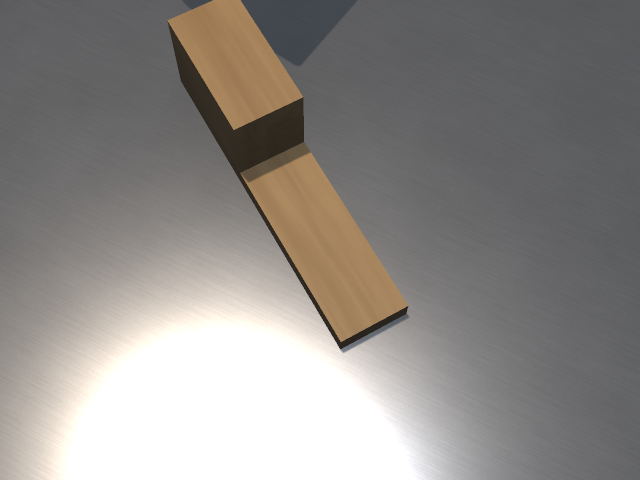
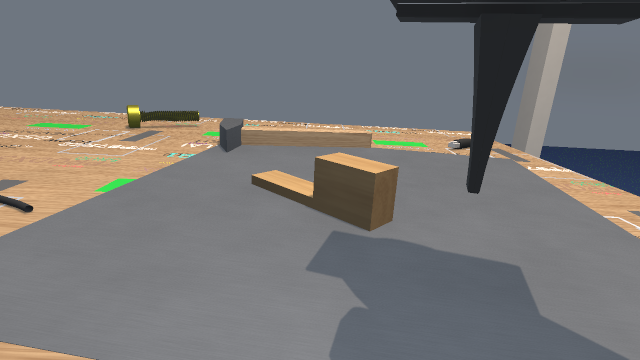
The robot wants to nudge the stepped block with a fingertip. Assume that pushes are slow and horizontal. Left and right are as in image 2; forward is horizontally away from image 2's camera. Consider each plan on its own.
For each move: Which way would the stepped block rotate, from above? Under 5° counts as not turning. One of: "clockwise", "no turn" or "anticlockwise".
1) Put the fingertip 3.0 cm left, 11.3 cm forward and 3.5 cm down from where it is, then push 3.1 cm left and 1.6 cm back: no turn
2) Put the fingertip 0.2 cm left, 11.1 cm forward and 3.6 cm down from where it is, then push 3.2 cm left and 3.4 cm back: clockwise
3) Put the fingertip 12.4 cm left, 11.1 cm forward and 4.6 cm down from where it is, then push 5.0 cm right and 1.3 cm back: clockwise
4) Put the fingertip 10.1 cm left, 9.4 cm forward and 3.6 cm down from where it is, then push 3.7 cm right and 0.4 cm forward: no turn
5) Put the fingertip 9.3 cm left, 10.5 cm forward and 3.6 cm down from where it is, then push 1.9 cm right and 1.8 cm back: anticlockwise
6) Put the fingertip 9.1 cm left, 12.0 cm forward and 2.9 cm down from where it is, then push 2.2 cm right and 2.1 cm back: no turn
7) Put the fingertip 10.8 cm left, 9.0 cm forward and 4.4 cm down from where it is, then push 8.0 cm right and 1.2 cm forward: clockwise
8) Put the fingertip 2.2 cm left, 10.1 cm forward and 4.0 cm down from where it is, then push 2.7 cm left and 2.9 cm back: clockwise
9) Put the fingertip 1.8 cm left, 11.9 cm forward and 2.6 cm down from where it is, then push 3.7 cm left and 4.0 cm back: clockwise
